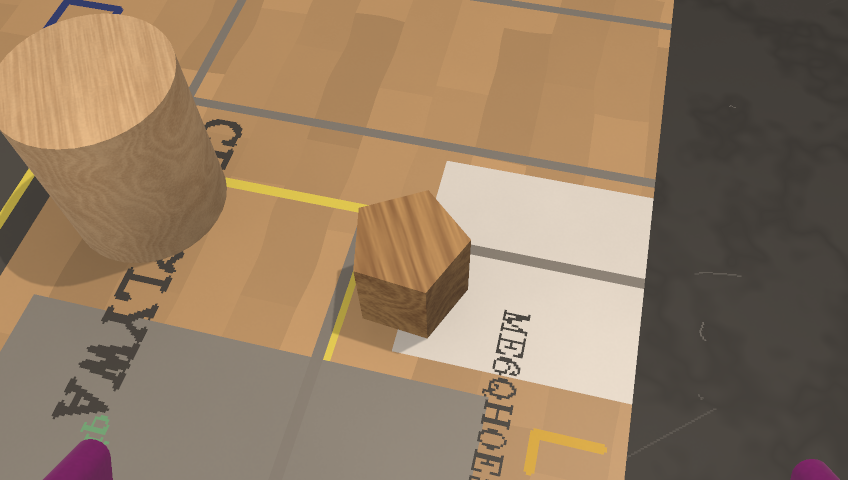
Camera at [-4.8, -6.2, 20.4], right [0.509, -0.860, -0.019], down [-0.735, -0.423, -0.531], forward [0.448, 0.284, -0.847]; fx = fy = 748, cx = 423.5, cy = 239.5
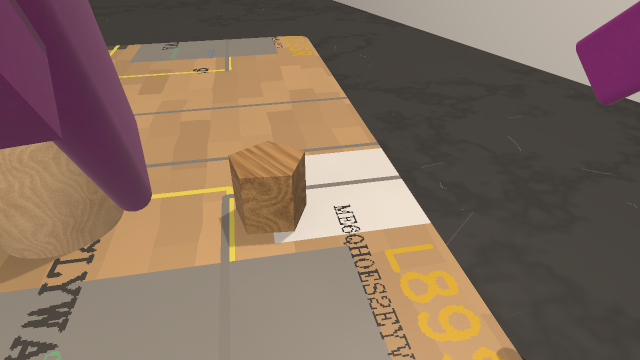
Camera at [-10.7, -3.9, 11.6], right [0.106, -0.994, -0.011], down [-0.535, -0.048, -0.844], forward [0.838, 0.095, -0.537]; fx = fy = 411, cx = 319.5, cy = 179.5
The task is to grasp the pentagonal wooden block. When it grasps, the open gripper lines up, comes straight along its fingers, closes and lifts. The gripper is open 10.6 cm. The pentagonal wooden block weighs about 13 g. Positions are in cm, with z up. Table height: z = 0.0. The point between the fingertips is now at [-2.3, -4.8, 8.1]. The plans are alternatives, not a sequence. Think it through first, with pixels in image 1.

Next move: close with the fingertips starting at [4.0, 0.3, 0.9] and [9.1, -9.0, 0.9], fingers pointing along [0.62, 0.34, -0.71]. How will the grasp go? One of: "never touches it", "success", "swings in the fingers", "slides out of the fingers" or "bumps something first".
Open fingertips: [401, 277] and [762, 284]
Their height above the table: 0.9 cm
Way in: a finger hits the pentagonal wooden block at [392, 282].
Answer: bumps something first

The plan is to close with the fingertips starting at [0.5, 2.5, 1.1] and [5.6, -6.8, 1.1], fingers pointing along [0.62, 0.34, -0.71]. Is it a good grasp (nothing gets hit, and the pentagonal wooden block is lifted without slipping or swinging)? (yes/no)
Open fingertips: [271, 332] and [650, 341]
Their height above the table: 1.1 cm
Way in: clear.
The fingers overlap it by 0.3 cm from their tips.
They only catch its edge, so the first finger pushes it aside.
Answer: no
